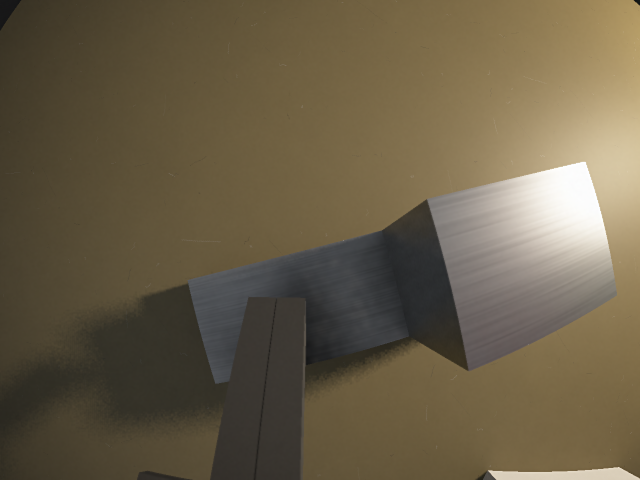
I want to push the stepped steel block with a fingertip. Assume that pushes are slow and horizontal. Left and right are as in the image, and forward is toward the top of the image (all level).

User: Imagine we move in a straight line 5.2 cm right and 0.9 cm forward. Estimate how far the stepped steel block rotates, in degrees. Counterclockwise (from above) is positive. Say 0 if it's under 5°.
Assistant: 0

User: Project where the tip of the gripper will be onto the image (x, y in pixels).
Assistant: (451, 279)

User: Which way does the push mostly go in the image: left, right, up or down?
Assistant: right

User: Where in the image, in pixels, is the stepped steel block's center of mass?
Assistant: (440, 273)

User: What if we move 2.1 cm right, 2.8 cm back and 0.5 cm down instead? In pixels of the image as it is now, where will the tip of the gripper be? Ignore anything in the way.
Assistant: (348, 397)

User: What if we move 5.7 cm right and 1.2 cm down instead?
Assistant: (449, 306)

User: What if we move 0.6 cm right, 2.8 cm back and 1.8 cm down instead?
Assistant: (301, 385)

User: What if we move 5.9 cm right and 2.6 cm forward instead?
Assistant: (468, 227)

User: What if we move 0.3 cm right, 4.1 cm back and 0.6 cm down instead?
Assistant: (290, 431)

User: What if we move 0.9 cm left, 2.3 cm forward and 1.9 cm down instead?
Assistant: (259, 242)
